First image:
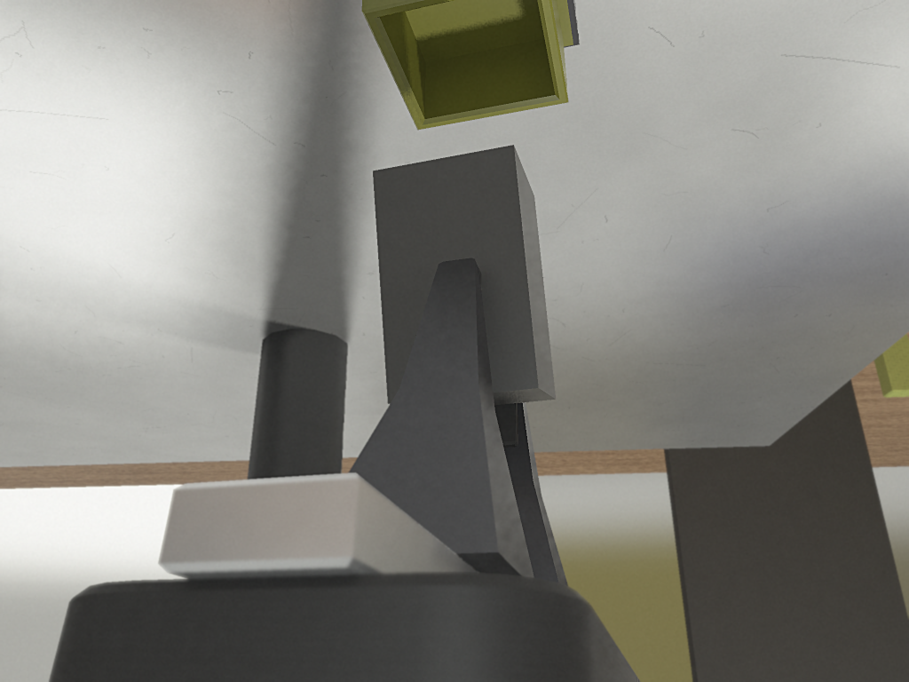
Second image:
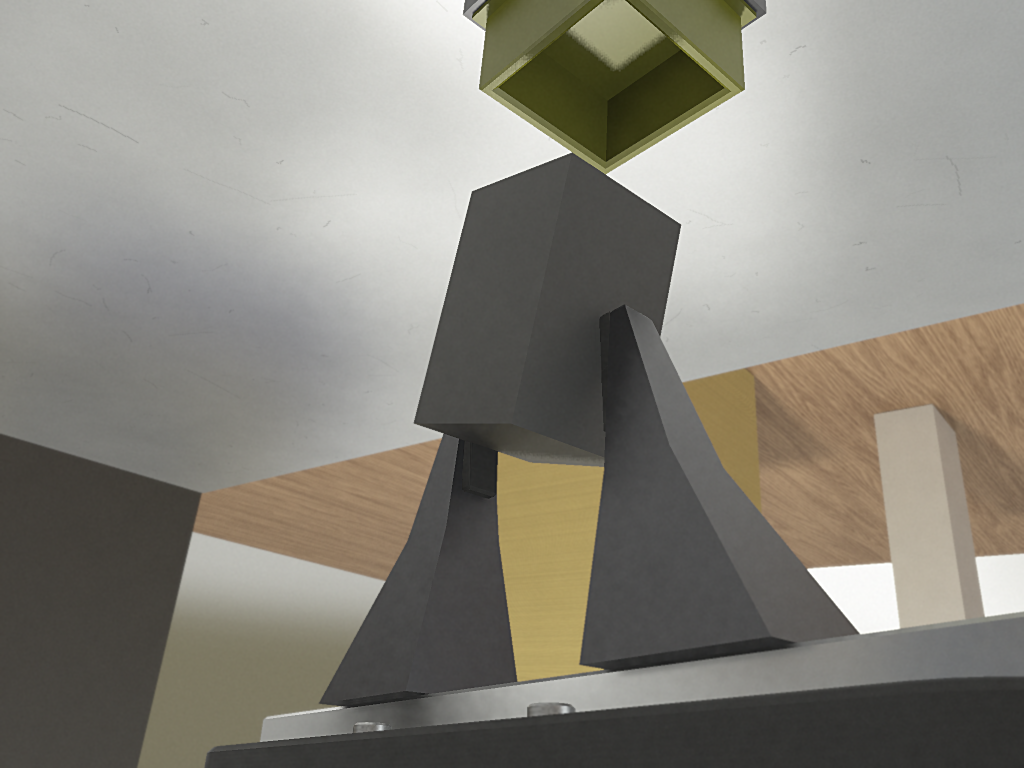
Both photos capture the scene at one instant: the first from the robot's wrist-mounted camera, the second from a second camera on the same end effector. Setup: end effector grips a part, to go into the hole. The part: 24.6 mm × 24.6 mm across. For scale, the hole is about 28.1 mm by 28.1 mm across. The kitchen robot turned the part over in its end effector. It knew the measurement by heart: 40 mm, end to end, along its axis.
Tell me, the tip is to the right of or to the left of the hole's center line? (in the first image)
left
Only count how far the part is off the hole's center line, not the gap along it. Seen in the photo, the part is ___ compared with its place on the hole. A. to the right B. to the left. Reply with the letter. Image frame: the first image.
B
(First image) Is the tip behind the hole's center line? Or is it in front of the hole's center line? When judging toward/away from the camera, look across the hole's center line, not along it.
behind
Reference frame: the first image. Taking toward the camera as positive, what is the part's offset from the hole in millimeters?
-4.2 mm
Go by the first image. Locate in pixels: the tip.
x=459, y=184
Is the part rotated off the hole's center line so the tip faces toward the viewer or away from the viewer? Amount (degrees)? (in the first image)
toward, 13°
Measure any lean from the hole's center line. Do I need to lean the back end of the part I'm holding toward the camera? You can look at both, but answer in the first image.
Yes.
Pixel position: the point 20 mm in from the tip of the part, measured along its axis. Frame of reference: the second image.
x=549, y=322
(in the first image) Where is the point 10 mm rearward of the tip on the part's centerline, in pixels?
x=463, y=236
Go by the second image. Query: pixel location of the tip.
x=574, y=207
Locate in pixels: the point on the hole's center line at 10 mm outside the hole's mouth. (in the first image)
x=474, y=102
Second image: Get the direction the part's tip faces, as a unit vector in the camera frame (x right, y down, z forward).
[0.22, -0.95, 0.22]
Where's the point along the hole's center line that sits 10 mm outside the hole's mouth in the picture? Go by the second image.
x=608, y=135
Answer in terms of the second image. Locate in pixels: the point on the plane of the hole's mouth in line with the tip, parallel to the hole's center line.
x=580, y=89
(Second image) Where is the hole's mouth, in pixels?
x=609, y=91
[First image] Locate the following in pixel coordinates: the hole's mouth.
x=473, y=61
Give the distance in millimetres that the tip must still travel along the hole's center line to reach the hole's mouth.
25.3 mm
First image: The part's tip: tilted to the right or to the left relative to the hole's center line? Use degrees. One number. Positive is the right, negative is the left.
-4
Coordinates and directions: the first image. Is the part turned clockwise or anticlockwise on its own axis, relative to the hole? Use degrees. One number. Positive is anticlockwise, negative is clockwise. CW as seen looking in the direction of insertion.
0
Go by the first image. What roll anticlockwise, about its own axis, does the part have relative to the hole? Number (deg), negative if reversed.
0
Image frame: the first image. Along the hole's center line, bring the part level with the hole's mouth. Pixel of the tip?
x=457, y=78
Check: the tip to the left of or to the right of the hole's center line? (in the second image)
left
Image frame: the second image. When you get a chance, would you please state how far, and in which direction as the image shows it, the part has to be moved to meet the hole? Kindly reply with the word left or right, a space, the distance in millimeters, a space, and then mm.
right 5.2 mm
